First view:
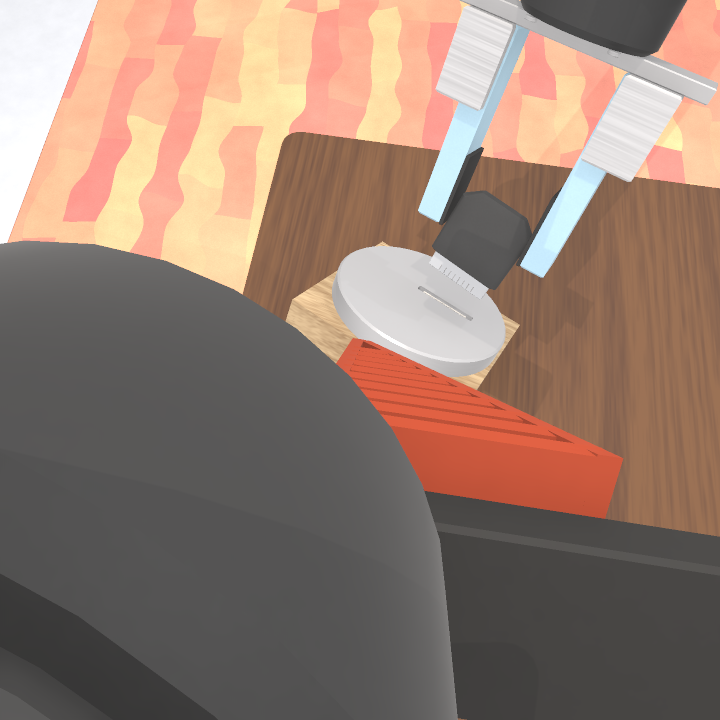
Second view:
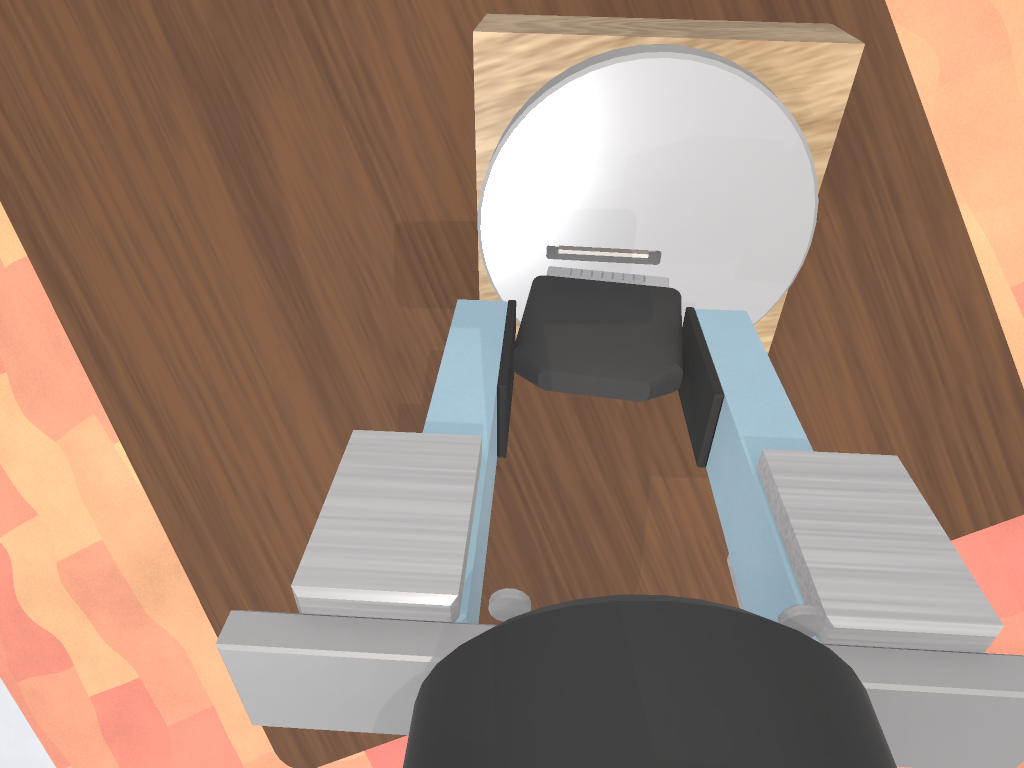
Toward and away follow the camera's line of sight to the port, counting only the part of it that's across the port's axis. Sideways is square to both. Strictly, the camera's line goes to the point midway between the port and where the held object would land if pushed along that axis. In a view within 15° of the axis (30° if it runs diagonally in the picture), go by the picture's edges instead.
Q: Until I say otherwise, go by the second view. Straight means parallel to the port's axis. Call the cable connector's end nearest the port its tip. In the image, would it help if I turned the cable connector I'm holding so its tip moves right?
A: No

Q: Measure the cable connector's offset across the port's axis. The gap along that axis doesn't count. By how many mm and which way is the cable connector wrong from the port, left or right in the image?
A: 1.0 mm right

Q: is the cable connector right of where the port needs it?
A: yes

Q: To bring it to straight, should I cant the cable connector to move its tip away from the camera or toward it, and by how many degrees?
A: Tip away from the camera, 3.7°

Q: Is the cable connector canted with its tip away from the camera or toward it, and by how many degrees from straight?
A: Tip toward the camera, 3.7°

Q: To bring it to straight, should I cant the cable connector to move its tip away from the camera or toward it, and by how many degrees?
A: Tip away from the camera, 3.7°
